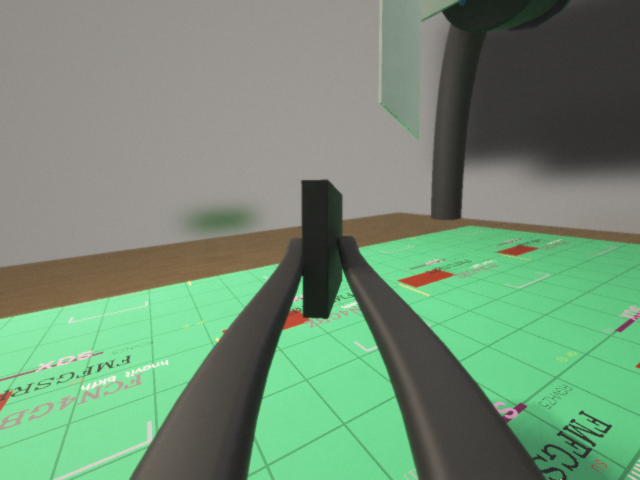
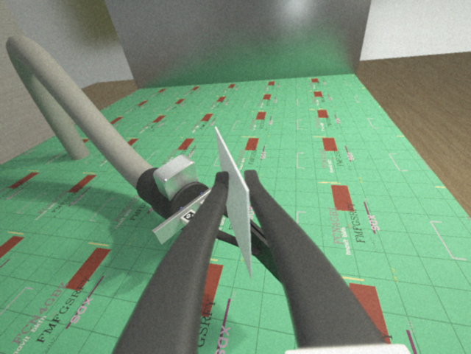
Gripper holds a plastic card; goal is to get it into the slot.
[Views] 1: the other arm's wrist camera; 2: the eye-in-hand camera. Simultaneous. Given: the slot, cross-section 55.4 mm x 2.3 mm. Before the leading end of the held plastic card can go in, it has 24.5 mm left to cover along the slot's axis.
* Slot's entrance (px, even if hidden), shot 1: (326, 189)
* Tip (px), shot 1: (402, 124)
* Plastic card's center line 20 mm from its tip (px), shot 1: (403, 71)
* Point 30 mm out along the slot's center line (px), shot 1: (326, 113)
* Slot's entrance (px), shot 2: (264, 237)
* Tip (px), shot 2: (238, 244)
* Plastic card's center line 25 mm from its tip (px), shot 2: (236, 225)
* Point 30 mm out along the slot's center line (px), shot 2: (265, 217)
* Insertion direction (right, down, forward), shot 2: [0.06, 0.72, 0.69]
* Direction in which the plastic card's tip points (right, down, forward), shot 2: [0.07, 0.73, 0.68]
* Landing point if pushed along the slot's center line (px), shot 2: (240, 259)
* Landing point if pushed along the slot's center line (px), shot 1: (401, 188)

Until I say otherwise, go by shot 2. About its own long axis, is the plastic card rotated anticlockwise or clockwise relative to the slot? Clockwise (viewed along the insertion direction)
Clockwise

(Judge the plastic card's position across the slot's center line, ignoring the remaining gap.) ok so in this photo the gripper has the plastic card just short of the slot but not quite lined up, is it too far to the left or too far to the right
too far to the left

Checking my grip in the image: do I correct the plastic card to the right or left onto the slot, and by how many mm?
Right, 21 mm

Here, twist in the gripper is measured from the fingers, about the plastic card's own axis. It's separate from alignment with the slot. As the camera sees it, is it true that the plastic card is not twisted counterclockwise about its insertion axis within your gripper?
No

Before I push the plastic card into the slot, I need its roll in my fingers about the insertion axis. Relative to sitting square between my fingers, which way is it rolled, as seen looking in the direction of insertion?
Counterclockwise

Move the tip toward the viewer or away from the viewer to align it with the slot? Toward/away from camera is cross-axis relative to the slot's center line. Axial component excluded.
Away

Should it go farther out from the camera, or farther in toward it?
Farther out from the camera, 21 mm.

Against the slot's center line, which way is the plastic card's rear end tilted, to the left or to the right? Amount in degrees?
1° left

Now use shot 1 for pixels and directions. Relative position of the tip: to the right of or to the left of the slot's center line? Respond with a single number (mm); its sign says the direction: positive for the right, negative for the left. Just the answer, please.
+30

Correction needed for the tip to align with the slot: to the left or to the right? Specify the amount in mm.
30 mm left
